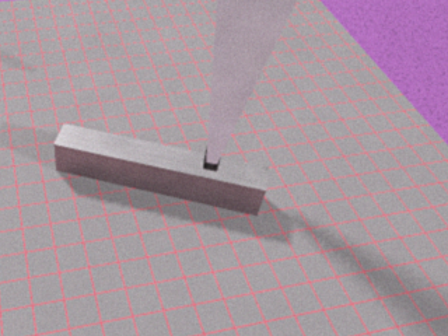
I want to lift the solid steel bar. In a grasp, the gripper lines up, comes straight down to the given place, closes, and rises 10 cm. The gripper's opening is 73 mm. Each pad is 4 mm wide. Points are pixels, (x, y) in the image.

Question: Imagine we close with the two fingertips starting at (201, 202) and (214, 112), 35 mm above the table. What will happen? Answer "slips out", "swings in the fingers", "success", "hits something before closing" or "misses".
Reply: misses
